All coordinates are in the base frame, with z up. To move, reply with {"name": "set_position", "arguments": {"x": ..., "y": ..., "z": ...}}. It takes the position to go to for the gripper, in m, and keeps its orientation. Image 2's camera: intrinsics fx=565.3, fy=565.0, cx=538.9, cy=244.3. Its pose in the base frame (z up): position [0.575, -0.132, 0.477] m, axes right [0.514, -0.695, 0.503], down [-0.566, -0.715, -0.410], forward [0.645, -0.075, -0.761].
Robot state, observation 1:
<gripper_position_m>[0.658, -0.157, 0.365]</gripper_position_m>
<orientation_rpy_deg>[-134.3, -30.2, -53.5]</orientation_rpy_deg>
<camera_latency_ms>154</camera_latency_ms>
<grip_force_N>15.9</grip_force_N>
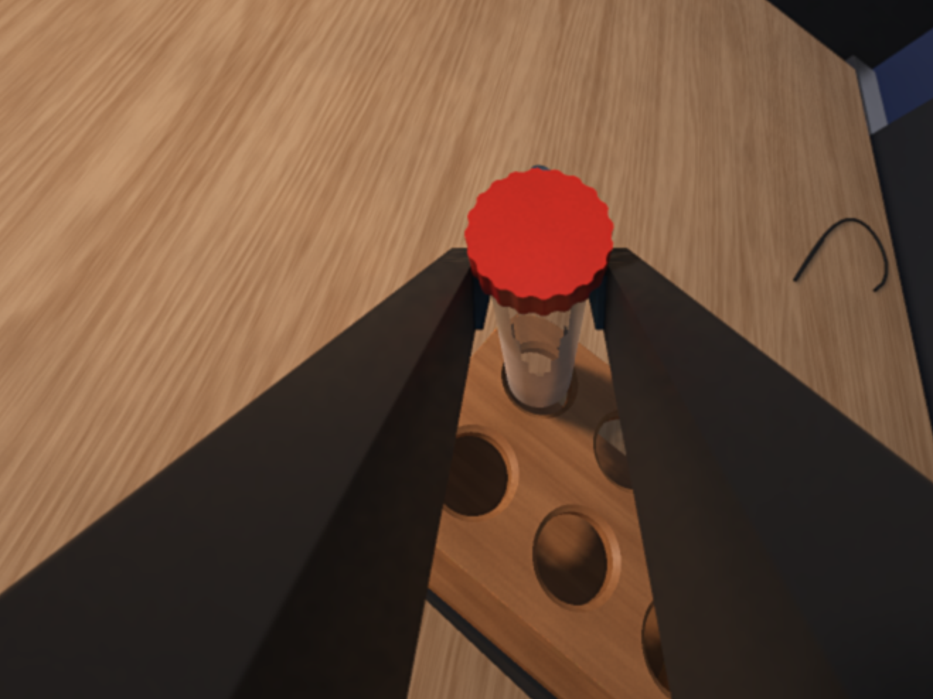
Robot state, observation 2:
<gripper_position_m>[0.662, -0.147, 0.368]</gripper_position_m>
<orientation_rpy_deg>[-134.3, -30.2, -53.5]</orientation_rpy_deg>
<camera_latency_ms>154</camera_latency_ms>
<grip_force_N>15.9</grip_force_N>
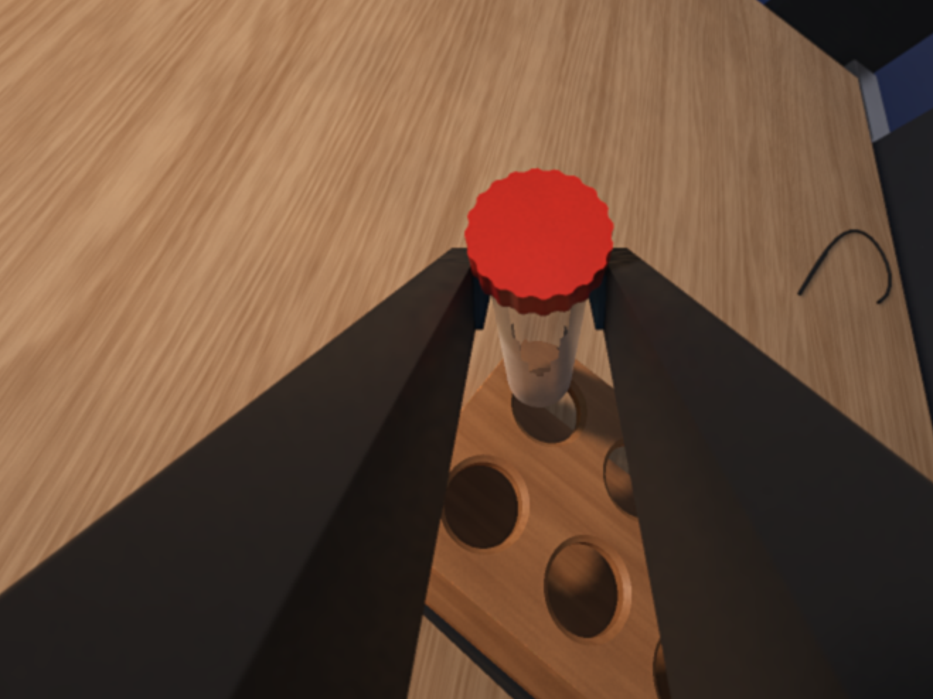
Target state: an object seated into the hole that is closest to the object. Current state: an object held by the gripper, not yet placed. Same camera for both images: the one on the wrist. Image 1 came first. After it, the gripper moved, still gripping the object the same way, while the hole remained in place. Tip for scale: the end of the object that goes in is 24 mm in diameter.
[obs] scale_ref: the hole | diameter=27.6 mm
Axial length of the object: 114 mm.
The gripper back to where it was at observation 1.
{"name": "set_position", "arguments": {"x": 0.658, "y": -0.157, "z": 0.365}}

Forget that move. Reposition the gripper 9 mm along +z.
{"name": "set_position", "arguments": {"x": 0.662, "y": -0.147, "z": 0.377}}
